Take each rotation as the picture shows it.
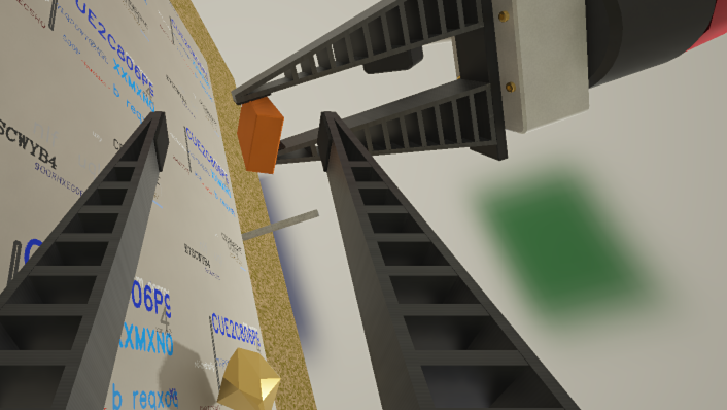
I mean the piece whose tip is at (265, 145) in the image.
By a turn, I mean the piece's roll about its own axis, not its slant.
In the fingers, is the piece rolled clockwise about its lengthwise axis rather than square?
Yes
